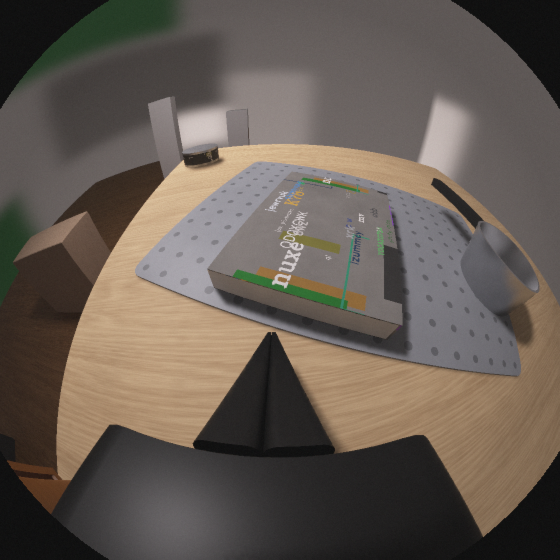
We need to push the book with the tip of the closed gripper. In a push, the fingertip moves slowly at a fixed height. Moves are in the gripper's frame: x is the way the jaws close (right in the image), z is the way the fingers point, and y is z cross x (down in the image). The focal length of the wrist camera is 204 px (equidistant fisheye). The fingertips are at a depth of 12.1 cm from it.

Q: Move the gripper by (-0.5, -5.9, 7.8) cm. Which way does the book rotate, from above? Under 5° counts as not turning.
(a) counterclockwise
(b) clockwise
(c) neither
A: b

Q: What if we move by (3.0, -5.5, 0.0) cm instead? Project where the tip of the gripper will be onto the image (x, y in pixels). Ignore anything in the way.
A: (327, 246)

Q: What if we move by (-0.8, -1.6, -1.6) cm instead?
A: (254, 323)

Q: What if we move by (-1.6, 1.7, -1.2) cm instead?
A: (245, 368)
